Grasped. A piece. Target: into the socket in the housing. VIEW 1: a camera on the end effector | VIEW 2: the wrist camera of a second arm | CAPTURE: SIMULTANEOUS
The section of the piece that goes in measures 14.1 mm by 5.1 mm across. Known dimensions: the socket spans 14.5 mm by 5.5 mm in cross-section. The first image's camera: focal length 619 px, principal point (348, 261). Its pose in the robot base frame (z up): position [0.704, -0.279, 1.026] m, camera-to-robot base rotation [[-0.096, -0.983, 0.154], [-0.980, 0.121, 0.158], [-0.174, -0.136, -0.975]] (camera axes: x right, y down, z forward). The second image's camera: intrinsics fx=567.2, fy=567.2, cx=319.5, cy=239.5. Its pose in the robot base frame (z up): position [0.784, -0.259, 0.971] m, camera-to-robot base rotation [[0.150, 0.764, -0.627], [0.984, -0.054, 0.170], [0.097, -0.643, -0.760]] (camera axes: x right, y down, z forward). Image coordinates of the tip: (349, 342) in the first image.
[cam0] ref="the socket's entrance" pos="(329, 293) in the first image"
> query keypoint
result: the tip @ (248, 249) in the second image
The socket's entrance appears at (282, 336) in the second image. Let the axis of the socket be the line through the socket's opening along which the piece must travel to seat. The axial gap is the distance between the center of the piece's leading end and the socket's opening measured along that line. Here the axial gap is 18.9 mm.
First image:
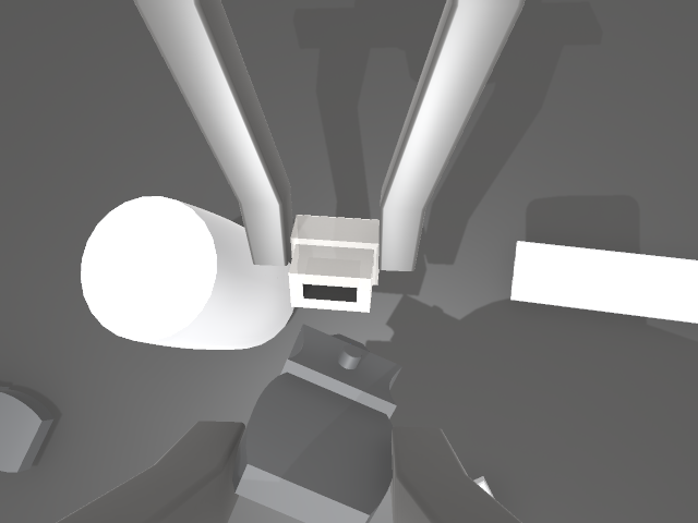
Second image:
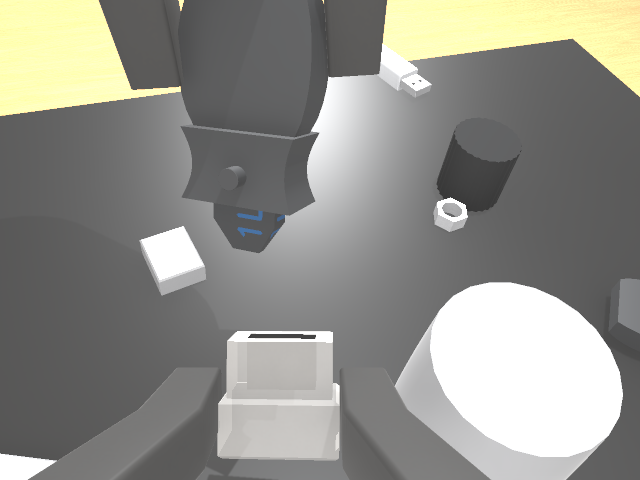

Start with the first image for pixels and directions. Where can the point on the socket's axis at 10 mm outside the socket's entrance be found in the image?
(325, 320)
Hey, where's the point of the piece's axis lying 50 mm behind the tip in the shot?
(303, 495)
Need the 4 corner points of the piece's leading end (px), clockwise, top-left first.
(339, 333), (362, 343), (359, 350), (336, 340)
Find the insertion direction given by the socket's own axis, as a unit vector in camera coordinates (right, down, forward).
[0.10, -0.66, 0.74]
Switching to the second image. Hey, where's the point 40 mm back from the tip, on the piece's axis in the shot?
(253, 50)
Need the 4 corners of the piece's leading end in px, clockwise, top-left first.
(232, 248), (238, 245), (263, 250), (258, 253)
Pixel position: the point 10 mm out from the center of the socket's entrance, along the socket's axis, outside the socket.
(282, 290)
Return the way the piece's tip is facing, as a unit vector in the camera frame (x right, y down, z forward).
[-0.06, 0.95, 0.31]
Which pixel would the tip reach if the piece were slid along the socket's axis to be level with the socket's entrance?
(247, 338)
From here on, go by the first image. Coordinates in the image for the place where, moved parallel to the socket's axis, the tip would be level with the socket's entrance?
(356, 288)
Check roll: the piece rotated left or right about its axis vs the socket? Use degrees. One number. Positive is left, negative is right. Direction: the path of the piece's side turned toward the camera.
-19
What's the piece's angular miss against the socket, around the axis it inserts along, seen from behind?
19 degrees clockwise
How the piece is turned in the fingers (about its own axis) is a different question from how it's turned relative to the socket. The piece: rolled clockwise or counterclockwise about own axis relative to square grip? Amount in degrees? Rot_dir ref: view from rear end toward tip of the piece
Clockwise, 21°
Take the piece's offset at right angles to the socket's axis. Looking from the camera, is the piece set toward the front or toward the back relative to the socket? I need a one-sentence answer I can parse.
It is set toward the front.
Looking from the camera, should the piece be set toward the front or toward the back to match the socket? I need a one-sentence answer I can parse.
It should be set toward the back.
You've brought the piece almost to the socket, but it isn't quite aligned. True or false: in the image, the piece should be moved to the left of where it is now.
True
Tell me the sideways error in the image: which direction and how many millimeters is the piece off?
Right, 6.8 mm
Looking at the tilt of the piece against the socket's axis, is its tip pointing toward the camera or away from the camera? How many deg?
Away, 17°
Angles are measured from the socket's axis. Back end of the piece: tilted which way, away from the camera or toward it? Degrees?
Toward the camera, 17°
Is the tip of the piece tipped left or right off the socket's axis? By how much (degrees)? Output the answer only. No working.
Right, 6°
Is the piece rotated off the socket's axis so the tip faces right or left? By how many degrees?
Right, 6°
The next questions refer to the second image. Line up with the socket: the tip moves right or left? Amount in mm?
Right, 7.4 mm
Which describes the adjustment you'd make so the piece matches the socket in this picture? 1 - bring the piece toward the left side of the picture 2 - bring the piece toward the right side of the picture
2
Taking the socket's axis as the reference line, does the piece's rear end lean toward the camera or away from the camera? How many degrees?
Toward, 18°
